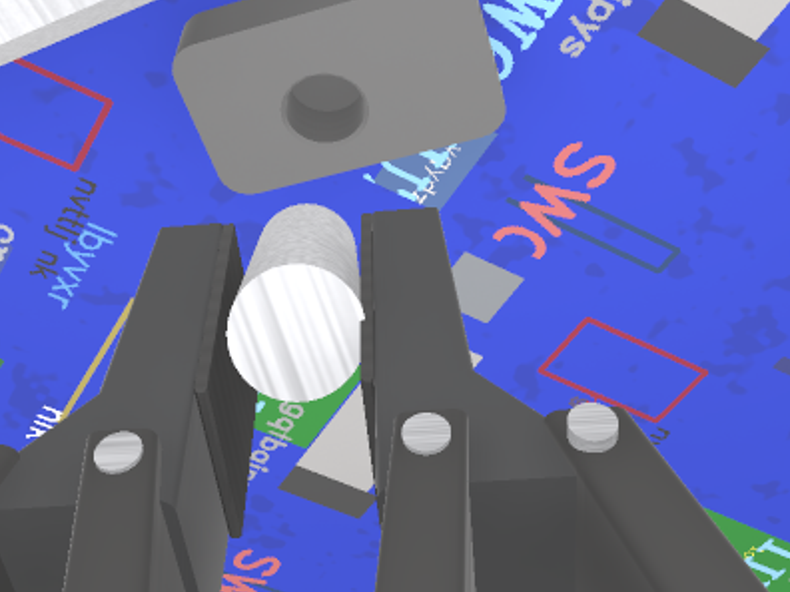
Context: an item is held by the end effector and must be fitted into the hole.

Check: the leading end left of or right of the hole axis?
Left
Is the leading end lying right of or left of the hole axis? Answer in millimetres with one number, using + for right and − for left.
-2
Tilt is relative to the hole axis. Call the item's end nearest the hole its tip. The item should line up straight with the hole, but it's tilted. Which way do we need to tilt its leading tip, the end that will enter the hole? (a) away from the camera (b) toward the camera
b
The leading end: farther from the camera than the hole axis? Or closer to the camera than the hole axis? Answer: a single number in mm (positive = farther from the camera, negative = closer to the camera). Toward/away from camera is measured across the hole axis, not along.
-5
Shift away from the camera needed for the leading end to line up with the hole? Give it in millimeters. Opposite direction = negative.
5
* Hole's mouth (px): (324, 111)
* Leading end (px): (306, 252)
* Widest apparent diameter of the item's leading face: 98 px
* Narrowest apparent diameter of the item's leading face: 97 px
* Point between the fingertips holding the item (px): (308, 290)
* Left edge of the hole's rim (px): (284, 108)
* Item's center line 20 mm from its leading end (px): (303, 279)
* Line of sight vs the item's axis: 10°
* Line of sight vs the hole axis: 32°
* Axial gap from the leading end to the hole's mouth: 48 mm
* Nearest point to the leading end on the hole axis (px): (315, 275)
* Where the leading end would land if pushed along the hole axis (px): (318, 90)
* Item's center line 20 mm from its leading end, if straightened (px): (300, 346)
